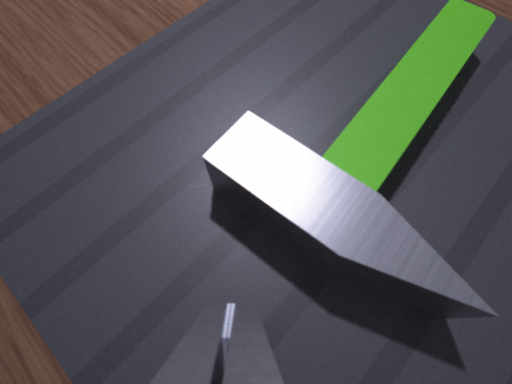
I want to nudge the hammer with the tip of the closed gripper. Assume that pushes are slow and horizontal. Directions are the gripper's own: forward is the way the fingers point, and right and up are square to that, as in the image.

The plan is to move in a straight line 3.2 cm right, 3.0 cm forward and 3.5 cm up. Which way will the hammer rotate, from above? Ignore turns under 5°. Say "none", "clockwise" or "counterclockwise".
none
